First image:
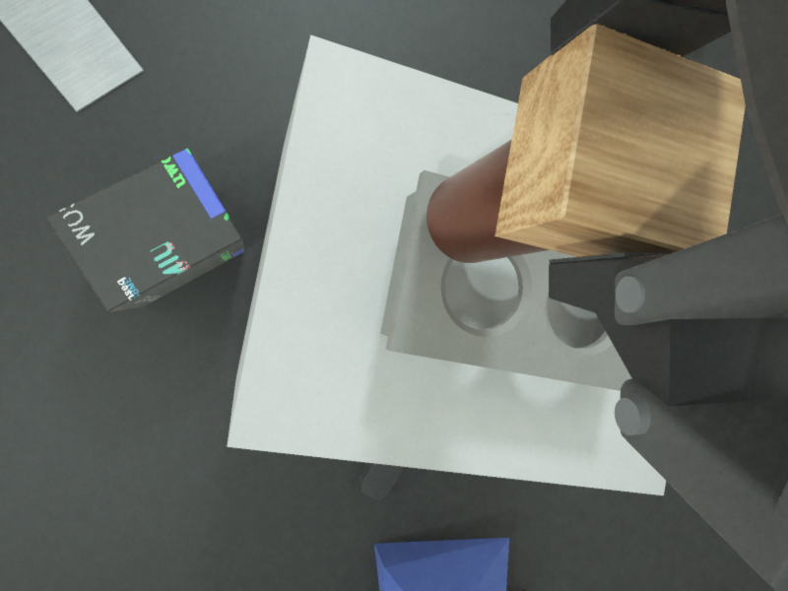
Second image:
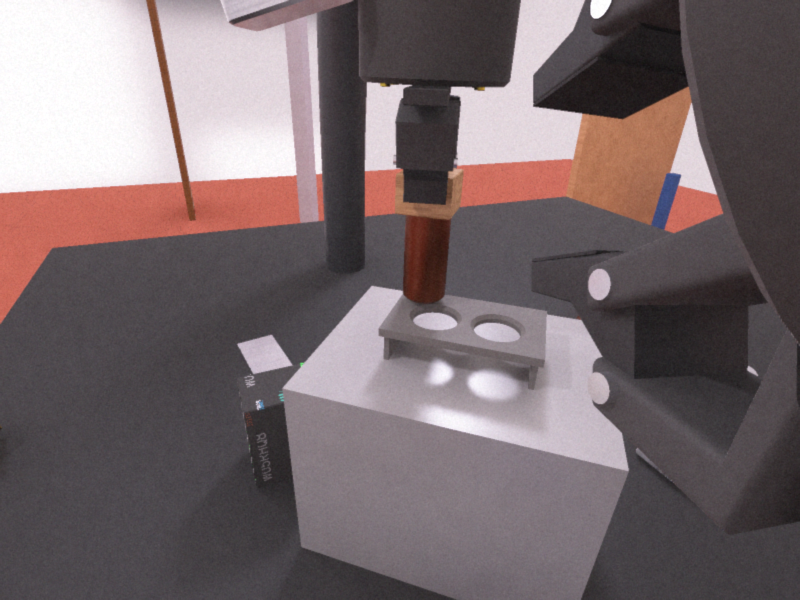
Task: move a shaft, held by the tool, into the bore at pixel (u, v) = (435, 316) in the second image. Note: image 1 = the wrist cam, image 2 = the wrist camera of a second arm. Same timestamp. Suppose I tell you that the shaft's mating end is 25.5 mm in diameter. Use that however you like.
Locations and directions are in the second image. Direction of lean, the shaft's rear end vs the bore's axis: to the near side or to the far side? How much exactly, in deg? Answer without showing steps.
Far side, 1 degree
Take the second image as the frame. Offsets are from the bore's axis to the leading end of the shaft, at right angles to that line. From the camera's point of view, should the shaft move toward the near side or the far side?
Toward the near side.
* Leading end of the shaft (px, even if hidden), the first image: (465, 219)
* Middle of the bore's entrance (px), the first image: (487, 287)
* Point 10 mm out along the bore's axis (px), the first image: (503, 287)
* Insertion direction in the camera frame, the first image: [-0.27, -0.01, 0.96]
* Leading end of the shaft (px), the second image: (423, 295)
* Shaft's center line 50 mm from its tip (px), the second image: (428, 214)
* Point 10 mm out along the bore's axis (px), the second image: (436, 300)
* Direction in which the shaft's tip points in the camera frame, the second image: [-0.03, 0.90, 0.44]
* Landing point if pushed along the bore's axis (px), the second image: (423, 299)
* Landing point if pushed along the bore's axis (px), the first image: (462, 220)
